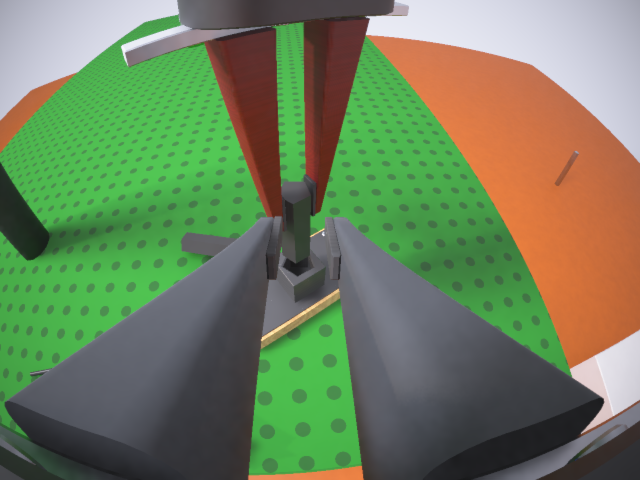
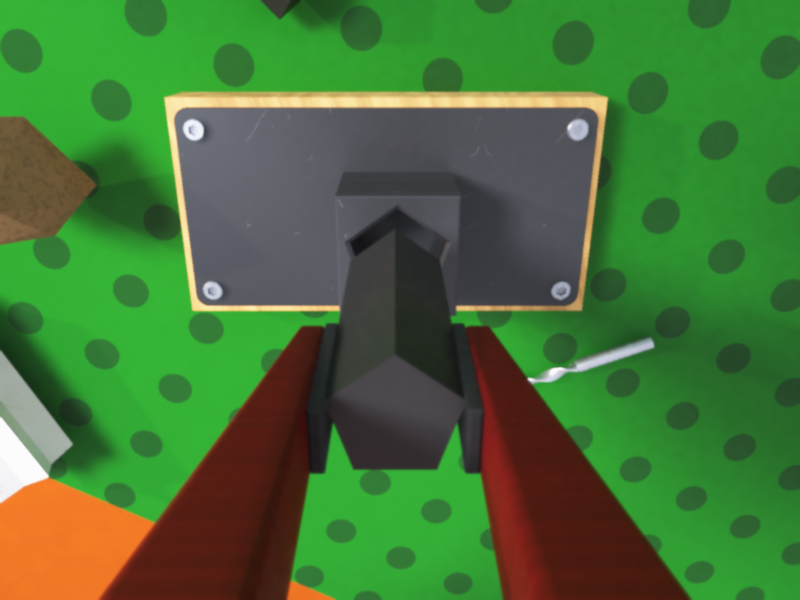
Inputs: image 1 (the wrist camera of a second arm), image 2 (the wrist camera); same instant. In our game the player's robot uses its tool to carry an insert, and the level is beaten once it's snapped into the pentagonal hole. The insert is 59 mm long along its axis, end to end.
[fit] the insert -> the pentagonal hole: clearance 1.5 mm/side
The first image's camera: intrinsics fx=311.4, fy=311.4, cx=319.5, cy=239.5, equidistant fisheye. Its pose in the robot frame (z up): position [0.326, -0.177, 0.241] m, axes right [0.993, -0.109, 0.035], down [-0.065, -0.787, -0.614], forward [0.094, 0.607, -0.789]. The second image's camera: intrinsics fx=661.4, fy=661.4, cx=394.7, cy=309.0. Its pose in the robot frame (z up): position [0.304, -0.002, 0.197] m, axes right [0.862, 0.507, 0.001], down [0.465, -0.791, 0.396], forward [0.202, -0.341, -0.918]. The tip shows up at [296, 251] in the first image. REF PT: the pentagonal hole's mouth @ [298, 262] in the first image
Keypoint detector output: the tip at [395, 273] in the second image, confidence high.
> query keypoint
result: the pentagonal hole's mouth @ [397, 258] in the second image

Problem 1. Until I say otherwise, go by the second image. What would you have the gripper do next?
It's lined up and straight, so slide it straight in.
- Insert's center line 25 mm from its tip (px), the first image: [295, 229]
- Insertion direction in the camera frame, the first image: [-0.03, 0.61, 0.79]
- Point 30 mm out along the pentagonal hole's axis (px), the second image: [398, 307]
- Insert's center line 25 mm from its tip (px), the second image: [395, 320]
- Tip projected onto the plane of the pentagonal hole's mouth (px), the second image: [395, 255]
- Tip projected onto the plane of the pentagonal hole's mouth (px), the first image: [296, 261]
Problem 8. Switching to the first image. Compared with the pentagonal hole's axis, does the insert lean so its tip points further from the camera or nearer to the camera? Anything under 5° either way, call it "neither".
neither
